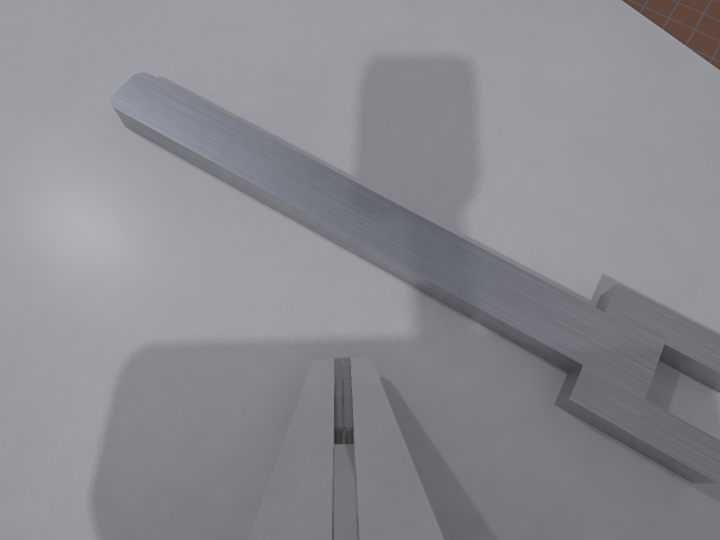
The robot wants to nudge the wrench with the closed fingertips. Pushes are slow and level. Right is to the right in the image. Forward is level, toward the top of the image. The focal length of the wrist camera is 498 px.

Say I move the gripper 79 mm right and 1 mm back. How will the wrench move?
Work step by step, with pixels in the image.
The push goes from [342, 364] to [661, 370].
In the image, it goes mostly right.
The center of mass is at [418, 252].
The push's line passes below the center of mass.
Pushing right, below the center of mass, turns it counterclockwise.
Answer: It slides, and turns counterclockwise by about 10° (seen from above).
